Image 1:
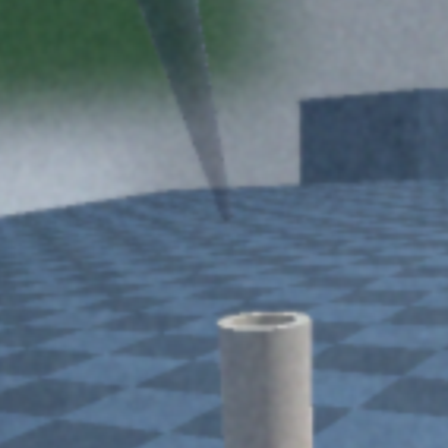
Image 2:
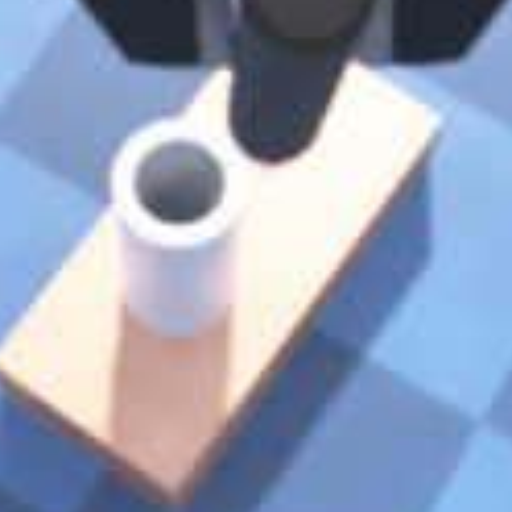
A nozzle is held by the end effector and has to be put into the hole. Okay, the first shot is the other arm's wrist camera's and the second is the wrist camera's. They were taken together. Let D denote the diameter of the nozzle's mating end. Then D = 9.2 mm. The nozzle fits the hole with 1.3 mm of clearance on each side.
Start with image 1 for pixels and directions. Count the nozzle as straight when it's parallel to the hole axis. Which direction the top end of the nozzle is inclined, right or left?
It is inclined to the left.
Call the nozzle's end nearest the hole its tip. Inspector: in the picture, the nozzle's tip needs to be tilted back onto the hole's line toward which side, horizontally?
Left
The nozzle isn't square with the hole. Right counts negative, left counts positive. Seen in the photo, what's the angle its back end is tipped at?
13°
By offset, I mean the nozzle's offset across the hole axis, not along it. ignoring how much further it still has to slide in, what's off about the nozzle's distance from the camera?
it's too close
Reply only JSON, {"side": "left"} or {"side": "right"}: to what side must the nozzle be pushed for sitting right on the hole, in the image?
{"side": "right"}
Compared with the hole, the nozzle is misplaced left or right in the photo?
Left
